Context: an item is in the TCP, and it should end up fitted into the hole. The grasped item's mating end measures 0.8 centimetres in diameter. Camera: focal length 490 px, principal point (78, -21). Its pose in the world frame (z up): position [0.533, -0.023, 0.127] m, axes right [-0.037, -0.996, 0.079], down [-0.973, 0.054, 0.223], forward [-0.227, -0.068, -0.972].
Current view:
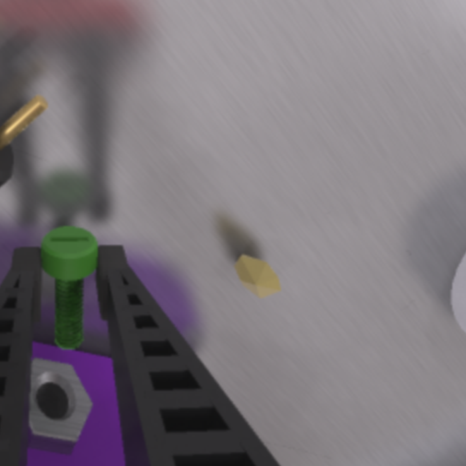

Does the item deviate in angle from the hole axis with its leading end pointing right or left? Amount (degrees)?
21 degrees right
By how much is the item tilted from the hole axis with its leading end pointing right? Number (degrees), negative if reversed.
21
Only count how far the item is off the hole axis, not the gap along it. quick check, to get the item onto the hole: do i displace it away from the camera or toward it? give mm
toward the camera, 4.7 mm
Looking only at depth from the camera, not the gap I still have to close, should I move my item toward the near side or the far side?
Toward the near side.
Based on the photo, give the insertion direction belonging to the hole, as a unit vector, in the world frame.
[-0.93, 0.37, 0.00]
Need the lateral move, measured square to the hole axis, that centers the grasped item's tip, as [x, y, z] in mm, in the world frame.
[0.0, -0.1, 5.2]
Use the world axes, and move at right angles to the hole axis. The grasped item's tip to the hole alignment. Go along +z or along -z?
+z
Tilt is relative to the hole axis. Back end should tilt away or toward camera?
toward
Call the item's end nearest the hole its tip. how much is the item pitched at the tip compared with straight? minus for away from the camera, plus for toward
+4°
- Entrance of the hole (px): (54, 395)
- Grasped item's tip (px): (68, 339)
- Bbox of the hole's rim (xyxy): [38, 377, 70, 414]
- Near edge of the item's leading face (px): (64, 349)
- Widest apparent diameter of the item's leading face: 28 px
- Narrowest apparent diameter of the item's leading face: 21 px
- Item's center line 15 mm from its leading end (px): (69, 285)
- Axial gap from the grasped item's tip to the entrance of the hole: 1.29 cm
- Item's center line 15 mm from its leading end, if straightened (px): (87, 295)
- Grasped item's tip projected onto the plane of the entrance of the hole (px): (53, 375)
